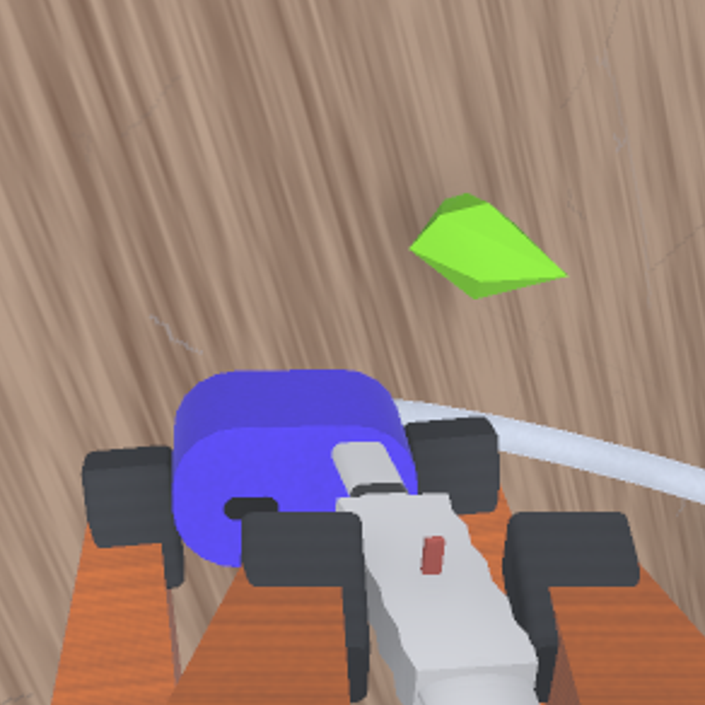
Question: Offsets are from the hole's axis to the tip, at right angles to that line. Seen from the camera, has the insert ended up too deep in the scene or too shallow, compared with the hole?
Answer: Too shallow
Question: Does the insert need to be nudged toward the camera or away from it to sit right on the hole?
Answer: Away from it
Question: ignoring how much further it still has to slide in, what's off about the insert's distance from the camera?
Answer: it's too close
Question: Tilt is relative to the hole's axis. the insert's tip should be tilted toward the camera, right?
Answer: no
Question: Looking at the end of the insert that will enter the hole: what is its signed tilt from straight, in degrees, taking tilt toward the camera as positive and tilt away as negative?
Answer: 4°
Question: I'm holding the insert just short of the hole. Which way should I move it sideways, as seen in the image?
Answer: Left.
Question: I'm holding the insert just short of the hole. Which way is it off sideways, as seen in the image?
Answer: Right.
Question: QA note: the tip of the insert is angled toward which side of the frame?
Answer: Left
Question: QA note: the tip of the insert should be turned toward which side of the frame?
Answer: Right
